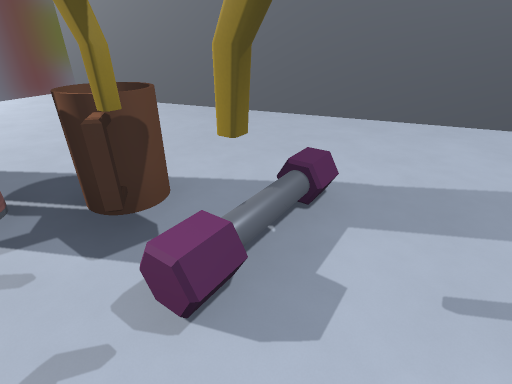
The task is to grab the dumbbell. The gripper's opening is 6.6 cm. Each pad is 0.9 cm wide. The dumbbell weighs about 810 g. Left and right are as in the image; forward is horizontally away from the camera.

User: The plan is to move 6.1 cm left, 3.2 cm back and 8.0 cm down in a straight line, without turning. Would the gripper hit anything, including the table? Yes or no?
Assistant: No
